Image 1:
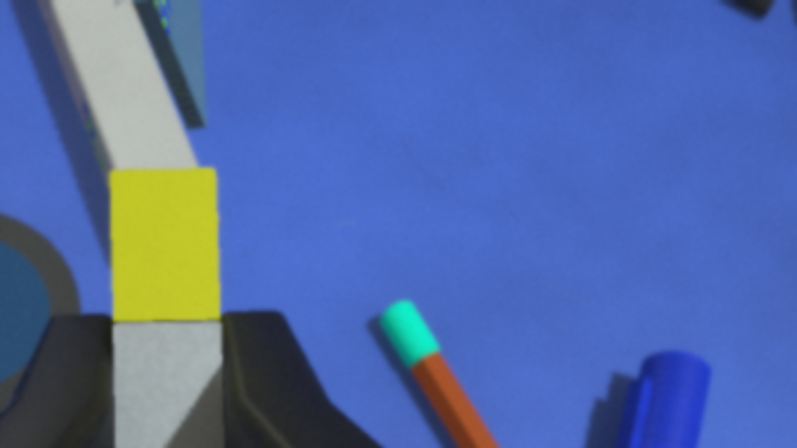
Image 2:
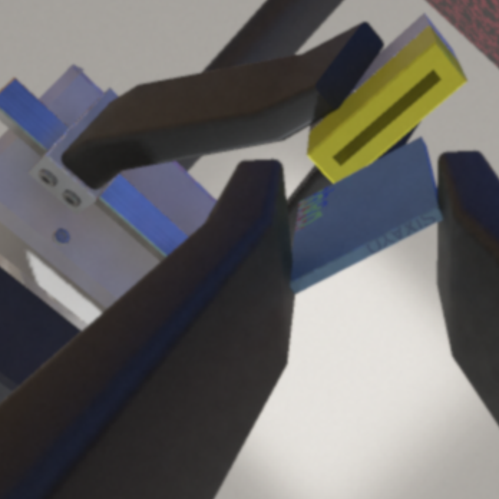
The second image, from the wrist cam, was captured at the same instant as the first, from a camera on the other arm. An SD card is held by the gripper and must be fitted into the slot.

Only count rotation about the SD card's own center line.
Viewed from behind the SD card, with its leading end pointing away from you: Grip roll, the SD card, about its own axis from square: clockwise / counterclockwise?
counterclockwise
